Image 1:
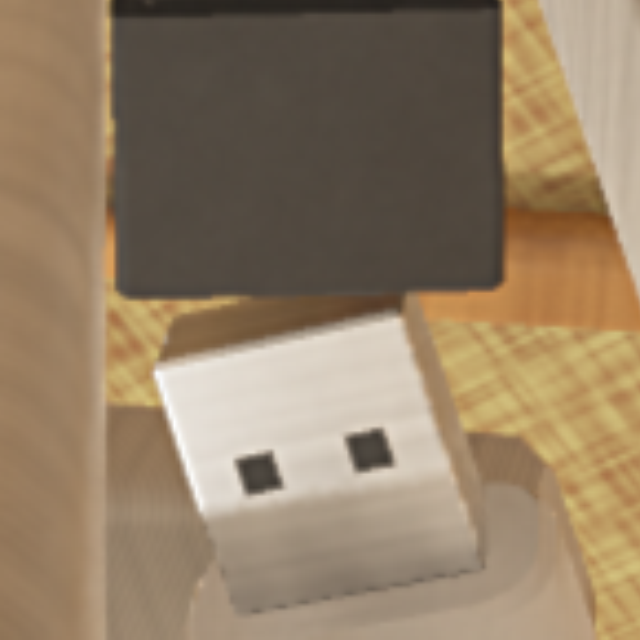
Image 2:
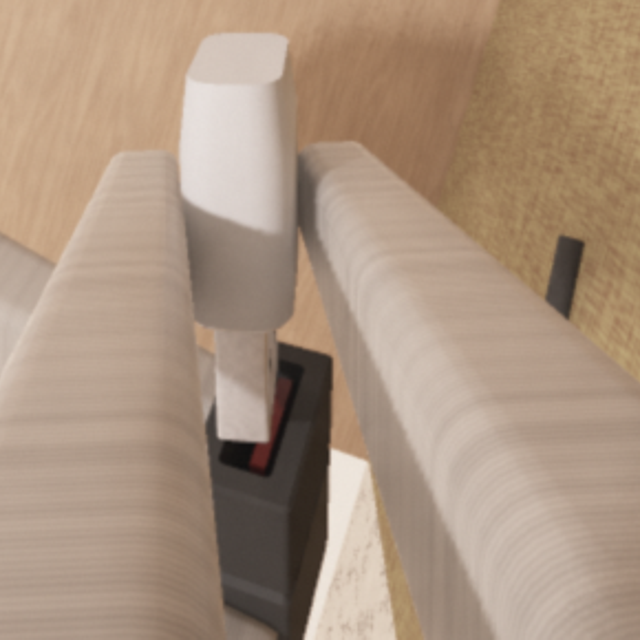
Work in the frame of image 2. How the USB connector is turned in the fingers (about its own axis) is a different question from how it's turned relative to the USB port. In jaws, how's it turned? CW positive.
+11°

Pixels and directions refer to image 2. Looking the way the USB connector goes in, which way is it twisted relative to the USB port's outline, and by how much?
Counterclockwise, 12°

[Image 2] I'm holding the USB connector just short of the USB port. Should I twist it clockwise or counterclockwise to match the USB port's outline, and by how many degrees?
Clockwise, 12 degrees.

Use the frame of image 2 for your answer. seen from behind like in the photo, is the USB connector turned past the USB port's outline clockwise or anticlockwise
anticlockwise

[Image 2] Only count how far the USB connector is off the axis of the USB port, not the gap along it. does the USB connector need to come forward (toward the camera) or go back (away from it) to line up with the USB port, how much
back, 0.8 mm

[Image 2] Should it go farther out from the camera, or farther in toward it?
Farther out from the camera, 0.8 mm.

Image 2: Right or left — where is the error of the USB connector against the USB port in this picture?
Left

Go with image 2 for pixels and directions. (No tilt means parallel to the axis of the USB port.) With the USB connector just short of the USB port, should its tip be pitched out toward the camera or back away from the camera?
Back away from the camera

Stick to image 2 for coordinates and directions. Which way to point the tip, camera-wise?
Away from the camera.
